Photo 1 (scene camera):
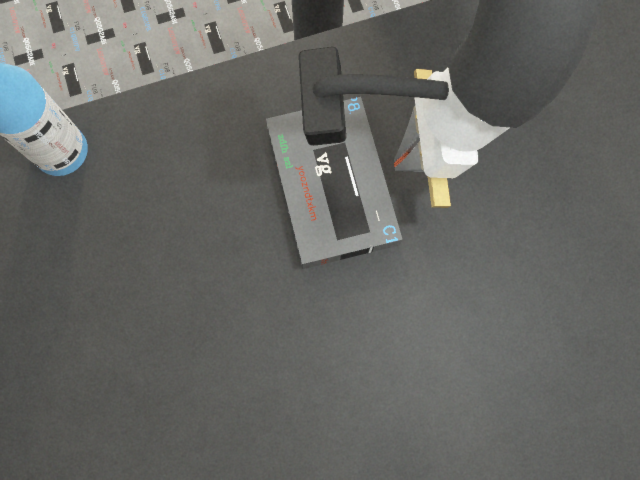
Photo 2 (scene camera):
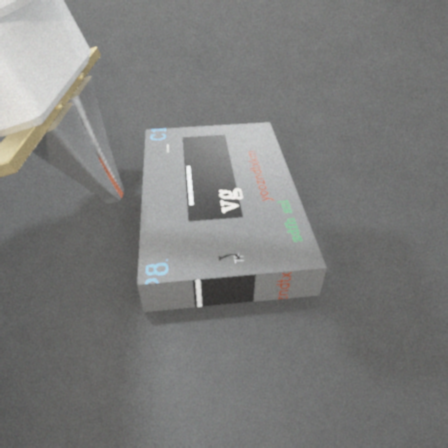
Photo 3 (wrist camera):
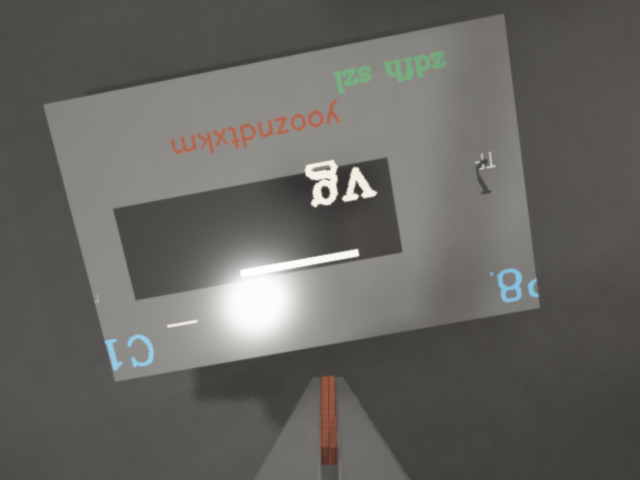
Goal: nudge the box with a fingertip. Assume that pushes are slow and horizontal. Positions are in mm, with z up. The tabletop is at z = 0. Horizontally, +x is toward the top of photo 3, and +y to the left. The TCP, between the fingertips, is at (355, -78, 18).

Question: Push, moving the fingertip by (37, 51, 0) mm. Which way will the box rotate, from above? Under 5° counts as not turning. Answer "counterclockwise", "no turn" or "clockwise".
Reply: clockwise
